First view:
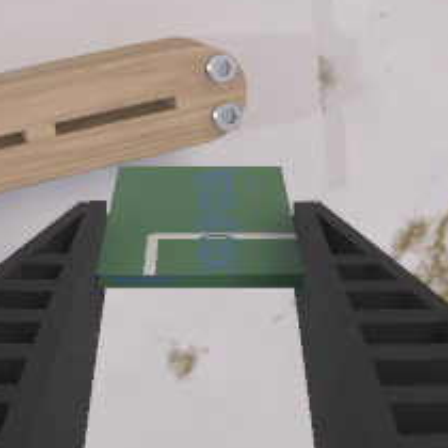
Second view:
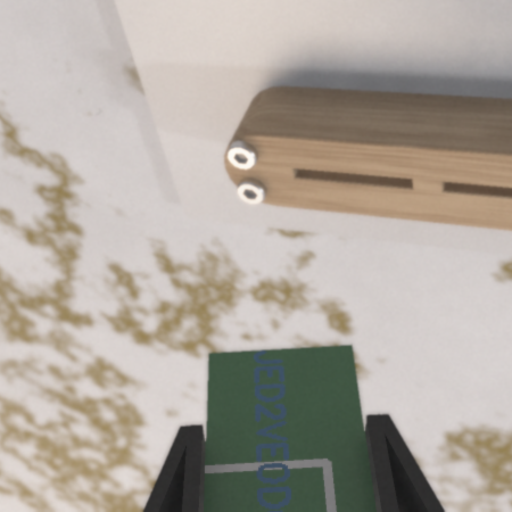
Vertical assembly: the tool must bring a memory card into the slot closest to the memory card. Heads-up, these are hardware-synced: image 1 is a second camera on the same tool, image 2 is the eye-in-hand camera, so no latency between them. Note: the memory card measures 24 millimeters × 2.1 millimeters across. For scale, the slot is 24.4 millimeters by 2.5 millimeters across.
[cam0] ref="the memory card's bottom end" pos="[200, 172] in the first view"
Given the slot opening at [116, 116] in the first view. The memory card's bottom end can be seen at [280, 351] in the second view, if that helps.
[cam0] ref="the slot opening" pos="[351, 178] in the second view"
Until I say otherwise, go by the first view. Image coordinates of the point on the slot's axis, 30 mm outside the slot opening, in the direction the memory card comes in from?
[165, 153]
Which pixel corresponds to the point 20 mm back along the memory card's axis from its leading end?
[200, 233]
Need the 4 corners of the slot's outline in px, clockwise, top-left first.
[54, 123], [175, 96], [176, 109], [57, 136]
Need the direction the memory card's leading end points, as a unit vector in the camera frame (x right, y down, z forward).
[0.01, -0.48, 0.88]
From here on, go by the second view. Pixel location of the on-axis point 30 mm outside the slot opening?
[309, 293]
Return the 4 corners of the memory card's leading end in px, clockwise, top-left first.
[208, 351], [352, 343], [352, 352], [209, 360]
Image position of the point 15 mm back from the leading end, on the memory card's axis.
[284, 426]
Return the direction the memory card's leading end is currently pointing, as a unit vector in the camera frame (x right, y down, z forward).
[-0.04, -0.60, 0.80]
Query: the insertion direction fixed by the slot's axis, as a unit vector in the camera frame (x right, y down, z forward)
[0.31, -0.67, 0.68]
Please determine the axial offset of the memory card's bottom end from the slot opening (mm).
43.1
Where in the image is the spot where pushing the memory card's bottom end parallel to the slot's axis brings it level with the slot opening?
[346, 178]
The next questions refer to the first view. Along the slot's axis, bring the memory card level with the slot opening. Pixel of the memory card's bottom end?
[122, 114]
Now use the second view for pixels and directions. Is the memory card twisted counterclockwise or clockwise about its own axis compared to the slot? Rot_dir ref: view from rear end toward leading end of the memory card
Clockwise
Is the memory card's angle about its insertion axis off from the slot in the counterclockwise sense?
No.
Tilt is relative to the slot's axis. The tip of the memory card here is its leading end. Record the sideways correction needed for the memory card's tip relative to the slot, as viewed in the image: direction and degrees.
Right, 18°
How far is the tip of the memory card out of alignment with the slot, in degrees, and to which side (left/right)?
18 degrees, left
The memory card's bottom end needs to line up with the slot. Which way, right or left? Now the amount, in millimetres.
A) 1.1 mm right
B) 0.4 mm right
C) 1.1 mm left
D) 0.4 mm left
A
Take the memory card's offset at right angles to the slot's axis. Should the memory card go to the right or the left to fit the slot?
It should go to the right.
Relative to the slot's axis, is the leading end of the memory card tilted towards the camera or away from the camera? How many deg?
12 degrees away
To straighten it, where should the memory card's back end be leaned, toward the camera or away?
It should be leaned away from the camera.
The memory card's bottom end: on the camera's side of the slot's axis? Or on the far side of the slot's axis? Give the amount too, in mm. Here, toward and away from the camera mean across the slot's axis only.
0.4 mm to the far side
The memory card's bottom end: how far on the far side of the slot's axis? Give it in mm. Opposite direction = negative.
+0.4
